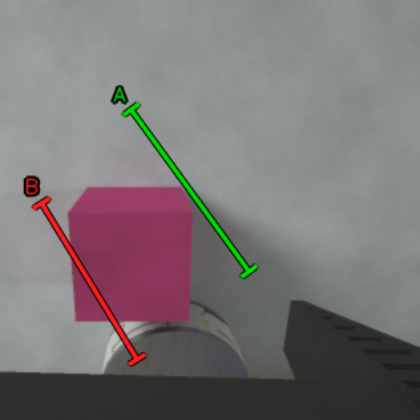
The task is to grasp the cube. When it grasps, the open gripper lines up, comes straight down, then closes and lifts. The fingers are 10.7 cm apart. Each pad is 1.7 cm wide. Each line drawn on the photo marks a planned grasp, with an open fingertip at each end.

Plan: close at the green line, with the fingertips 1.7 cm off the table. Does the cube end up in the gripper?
No.
